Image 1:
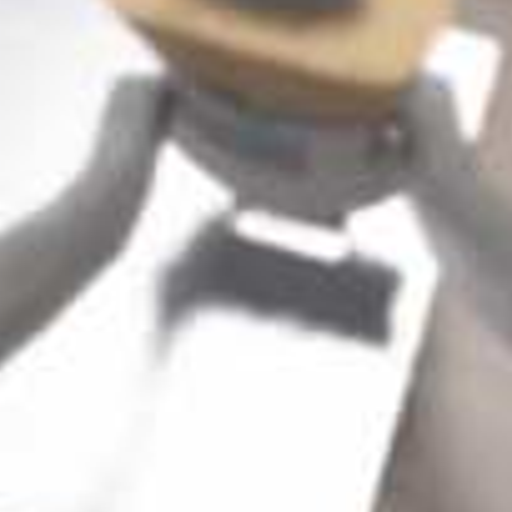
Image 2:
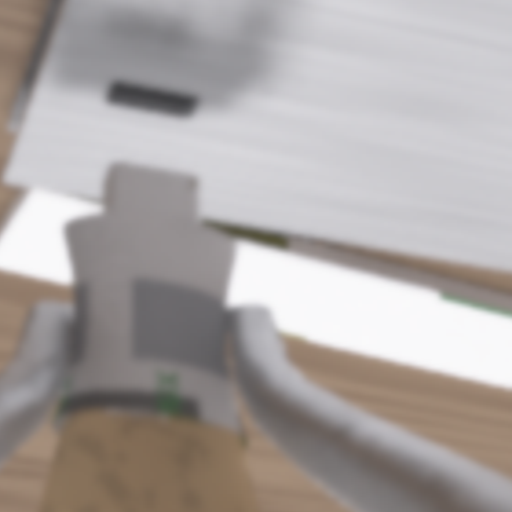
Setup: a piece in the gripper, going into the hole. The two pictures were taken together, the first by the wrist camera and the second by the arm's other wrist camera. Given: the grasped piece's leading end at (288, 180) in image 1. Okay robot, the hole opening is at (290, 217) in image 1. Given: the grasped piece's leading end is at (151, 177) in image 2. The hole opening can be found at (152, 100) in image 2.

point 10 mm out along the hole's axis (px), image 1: (288, 186)
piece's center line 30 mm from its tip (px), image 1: (277, 59)
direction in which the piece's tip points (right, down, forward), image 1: [0.01, 0.35, 0.94]
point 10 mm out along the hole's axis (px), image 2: (152, 166)
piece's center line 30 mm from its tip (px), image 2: (151, 407)
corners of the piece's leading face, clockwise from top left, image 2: (113, 159), (199, 174), (188, 195), (103, 180)
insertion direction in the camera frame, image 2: [-0.01, -0.84, 0.54]
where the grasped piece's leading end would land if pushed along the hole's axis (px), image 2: (151, 100)
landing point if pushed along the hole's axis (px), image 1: (291, 217)
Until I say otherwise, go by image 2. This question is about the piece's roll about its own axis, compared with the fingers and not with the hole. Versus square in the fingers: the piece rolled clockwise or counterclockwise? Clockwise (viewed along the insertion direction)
clockwise
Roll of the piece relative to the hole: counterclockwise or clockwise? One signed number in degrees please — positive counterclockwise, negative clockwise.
0.0
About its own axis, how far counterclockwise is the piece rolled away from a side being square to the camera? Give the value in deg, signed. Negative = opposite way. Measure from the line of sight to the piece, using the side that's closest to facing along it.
-16.6
